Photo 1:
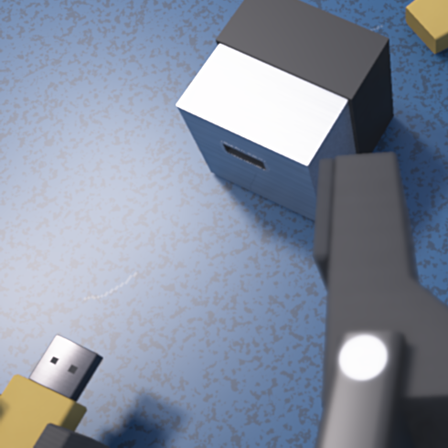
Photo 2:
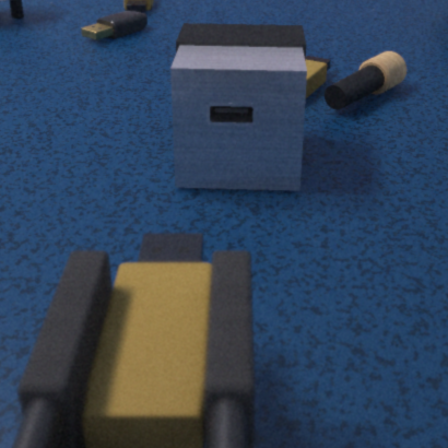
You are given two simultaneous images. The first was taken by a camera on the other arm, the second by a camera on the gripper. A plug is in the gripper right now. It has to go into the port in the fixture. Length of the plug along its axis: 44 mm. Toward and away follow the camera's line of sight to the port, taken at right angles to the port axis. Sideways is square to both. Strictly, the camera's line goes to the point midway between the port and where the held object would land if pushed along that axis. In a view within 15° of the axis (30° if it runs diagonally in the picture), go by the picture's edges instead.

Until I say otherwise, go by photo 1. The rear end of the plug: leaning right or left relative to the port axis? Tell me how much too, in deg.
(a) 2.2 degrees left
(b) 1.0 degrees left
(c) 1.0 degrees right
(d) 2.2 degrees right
d

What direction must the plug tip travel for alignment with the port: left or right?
Right

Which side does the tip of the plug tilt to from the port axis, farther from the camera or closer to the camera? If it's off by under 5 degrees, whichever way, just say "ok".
ok

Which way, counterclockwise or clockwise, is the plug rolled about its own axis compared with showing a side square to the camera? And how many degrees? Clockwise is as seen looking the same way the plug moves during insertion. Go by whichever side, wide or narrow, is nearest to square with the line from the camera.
Counterclockwise, 26.1 degrees

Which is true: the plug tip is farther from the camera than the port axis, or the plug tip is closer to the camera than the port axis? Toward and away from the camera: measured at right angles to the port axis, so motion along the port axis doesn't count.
Farther

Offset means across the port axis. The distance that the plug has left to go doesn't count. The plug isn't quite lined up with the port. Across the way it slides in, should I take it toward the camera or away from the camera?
toward
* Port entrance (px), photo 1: (244, 156)
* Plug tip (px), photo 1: (80, 345)
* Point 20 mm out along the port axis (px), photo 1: (204, 217)
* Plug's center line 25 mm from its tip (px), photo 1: (20, 441)
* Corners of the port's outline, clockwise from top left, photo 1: (222, 142), (263, 161), (266, 170), (226, 151)
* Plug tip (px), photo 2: (174, 241)
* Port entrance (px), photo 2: (231, 114)
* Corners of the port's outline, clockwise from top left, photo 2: (209, 105), (253, 106), (252, 123), (209, 122)
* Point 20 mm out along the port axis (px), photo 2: (228, 145)
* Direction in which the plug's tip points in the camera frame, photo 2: [0.00, -0.43, 0.90]
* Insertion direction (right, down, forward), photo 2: [0.03, -0.41, 0.91]
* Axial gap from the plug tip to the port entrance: 62.5 mm
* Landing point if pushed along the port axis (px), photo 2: (201, 114)
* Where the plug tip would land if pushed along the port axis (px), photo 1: (216, 144)
